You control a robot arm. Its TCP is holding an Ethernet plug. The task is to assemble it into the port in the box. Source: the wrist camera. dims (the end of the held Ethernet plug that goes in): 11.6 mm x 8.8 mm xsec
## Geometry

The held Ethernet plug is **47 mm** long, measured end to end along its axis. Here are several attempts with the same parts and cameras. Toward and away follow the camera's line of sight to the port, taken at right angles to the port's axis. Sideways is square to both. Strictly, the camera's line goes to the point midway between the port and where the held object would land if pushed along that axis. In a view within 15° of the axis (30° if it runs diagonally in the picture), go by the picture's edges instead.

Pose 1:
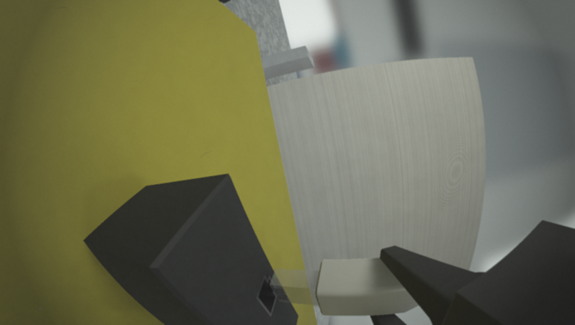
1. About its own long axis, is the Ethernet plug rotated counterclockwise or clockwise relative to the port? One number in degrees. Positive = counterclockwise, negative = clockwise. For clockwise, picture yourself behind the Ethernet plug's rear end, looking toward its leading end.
0
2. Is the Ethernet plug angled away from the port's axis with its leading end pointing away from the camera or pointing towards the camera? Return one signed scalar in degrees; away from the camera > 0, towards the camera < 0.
1
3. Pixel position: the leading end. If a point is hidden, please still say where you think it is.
(276, 285)
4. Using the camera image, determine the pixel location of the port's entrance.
(267, 296)

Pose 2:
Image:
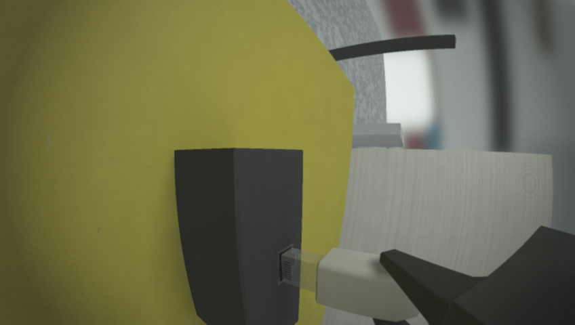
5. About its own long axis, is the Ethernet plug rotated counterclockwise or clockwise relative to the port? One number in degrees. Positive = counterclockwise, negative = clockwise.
2
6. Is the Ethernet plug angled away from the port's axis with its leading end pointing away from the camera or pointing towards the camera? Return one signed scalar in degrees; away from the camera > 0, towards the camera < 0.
0
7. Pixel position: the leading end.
(286, 264)
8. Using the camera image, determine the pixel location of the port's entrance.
(285, 264)

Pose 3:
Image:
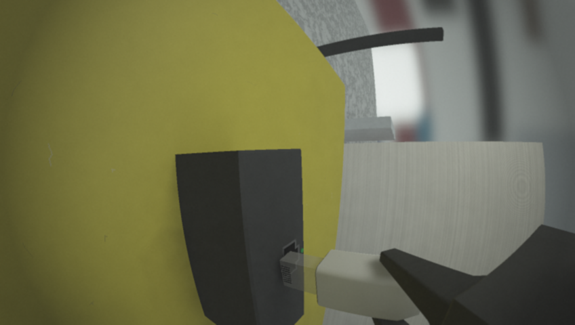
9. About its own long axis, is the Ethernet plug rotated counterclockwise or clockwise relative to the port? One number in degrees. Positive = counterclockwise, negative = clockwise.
5
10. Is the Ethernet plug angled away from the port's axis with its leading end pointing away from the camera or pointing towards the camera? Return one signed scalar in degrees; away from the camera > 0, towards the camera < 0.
1
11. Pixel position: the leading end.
(286, 268)
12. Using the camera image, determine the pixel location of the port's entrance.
(290, 259)

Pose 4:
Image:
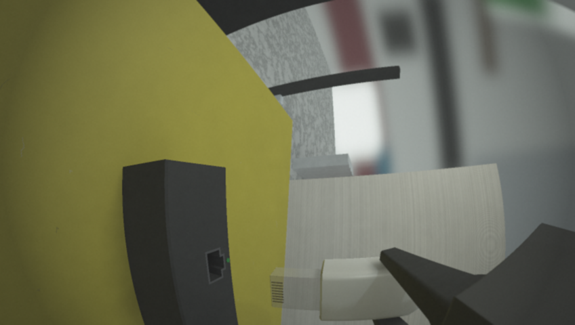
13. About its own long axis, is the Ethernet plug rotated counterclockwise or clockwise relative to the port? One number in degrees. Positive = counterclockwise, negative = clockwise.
1
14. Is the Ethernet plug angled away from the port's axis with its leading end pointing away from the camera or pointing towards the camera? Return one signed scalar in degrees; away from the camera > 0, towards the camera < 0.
-8
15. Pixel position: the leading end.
(273, 286)
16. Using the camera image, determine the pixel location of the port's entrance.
(214, 265)

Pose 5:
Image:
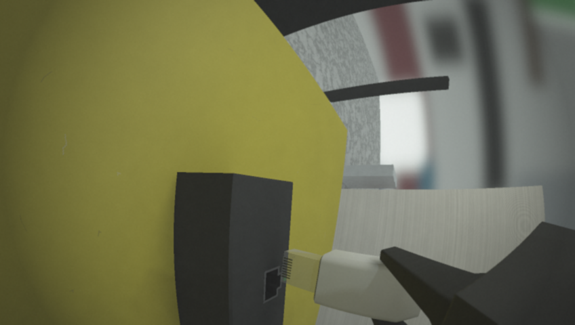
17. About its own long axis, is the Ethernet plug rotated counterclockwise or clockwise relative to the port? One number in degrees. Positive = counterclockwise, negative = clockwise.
-3
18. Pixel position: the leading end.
(286, 264)
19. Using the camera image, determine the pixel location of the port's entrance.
(271, 284)

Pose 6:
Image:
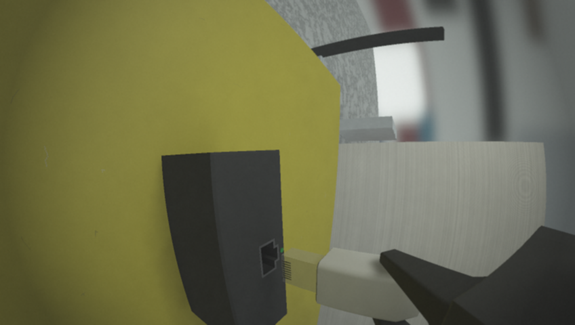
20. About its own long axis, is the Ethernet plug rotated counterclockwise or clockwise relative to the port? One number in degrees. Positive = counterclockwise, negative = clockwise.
0
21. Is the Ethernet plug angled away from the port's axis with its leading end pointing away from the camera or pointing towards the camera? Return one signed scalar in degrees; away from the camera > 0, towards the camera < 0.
0
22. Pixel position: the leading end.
(286, 264)
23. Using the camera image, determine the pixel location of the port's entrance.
(268, 258)

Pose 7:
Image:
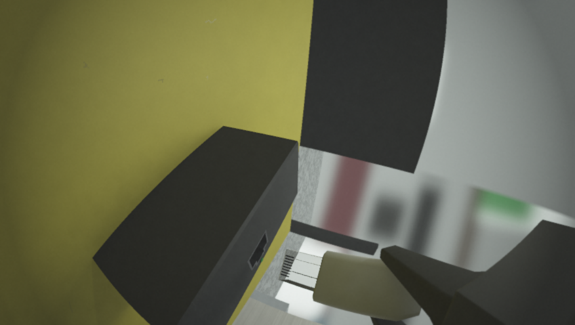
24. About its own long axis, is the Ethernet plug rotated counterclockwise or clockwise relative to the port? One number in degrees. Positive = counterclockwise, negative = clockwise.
28
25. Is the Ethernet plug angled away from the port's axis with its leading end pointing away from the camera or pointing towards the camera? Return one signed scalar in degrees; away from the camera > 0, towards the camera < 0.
21
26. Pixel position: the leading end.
(286, 264)
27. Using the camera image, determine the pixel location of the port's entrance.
(258, 250)

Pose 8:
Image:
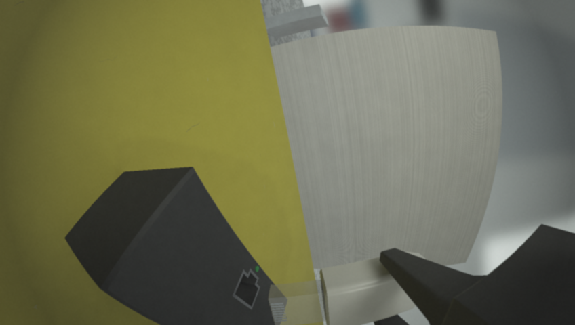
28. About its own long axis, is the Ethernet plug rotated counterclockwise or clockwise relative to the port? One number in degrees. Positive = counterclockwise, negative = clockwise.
-33
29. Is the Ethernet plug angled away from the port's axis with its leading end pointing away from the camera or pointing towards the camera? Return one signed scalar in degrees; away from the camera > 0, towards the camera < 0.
-12
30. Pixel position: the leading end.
(272, 305)
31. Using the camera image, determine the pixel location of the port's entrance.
(247, 291)
